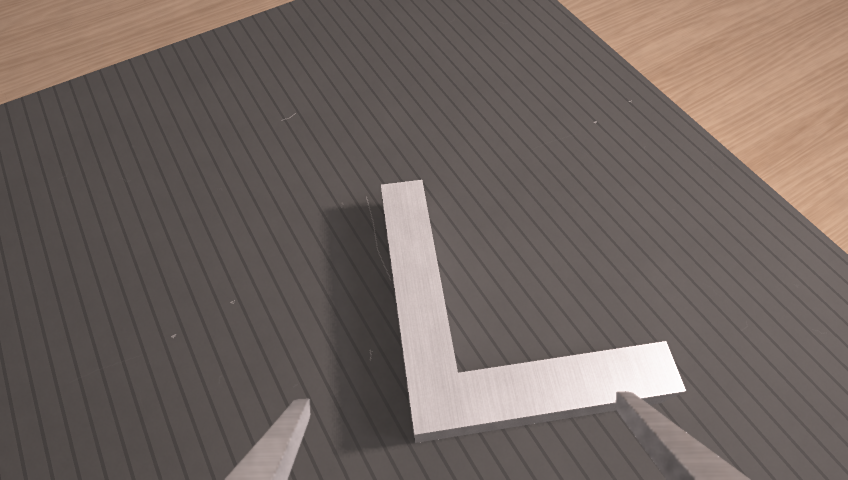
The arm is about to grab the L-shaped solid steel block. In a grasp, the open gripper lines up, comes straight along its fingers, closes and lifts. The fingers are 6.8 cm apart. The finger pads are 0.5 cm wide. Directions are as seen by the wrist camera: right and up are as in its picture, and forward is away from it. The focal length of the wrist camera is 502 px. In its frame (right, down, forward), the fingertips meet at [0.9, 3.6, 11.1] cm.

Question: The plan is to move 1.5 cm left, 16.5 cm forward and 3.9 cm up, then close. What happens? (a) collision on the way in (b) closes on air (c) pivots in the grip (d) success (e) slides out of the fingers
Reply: c

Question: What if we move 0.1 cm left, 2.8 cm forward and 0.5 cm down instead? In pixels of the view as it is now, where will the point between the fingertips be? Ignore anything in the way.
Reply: [450, 387]

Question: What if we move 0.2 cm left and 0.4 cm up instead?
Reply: [456, 385]
